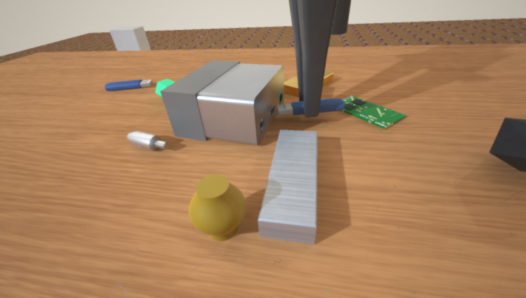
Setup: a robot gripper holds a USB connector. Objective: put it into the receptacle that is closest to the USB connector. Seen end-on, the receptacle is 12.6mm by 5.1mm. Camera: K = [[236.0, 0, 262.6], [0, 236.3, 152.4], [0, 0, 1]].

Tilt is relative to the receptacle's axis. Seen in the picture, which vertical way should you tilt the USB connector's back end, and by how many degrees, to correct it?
Down, 11°

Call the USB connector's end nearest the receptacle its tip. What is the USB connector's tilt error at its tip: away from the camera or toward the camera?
The tip is off by 18° toward the camera.
